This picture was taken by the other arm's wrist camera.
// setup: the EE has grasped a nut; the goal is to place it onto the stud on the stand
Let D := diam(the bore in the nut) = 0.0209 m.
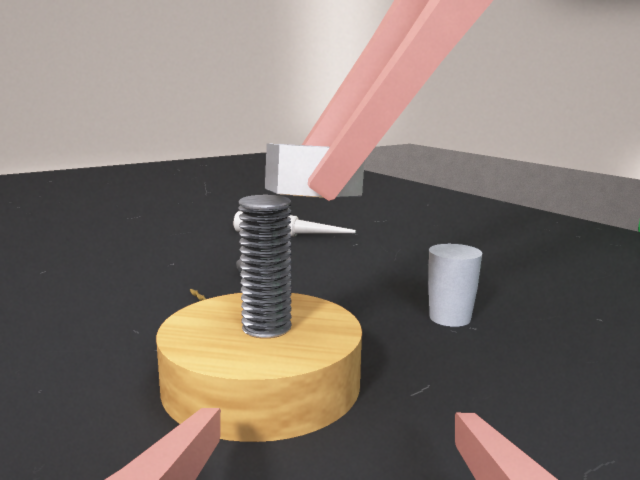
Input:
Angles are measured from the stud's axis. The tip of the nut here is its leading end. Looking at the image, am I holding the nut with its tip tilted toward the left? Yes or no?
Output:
Yes
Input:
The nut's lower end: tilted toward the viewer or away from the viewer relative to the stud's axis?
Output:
toward
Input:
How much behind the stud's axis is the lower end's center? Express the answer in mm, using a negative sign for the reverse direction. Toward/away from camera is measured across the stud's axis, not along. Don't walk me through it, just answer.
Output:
2.0
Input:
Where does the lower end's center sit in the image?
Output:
(312, 192)
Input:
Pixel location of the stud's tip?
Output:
(264, 199)
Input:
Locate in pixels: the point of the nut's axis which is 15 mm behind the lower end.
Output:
(314, 151)
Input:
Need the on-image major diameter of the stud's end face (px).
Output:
49 px
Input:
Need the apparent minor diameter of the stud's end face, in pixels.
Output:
11 px
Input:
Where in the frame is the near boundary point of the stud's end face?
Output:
(263, 205)
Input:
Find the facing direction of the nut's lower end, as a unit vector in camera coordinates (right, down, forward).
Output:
[-0.06, 0.98, 0.17]
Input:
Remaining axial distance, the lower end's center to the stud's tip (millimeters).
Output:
2.3 mm
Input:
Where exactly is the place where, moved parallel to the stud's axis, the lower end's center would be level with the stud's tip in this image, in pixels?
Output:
(312, 198)
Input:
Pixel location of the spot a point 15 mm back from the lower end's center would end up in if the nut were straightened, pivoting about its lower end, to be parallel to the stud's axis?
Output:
(313, 152)
